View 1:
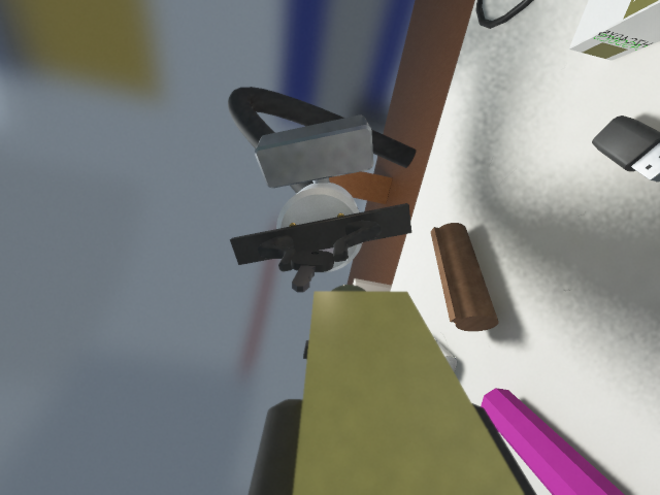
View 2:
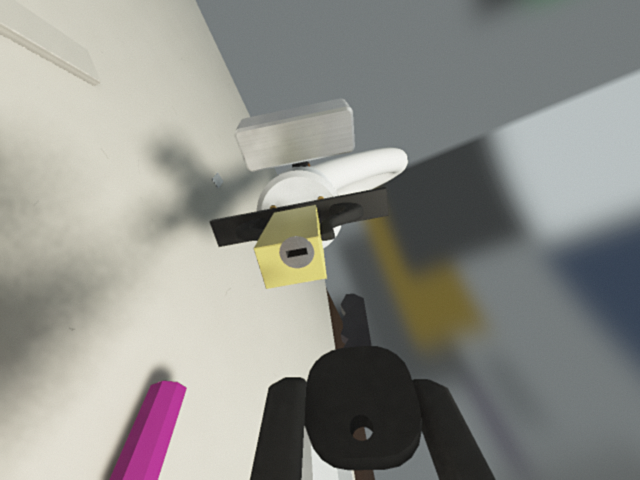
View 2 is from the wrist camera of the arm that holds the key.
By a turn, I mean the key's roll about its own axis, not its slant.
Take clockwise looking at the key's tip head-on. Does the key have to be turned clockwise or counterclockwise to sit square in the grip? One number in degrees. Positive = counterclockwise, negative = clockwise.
+13
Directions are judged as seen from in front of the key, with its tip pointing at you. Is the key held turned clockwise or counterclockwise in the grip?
Clockwise
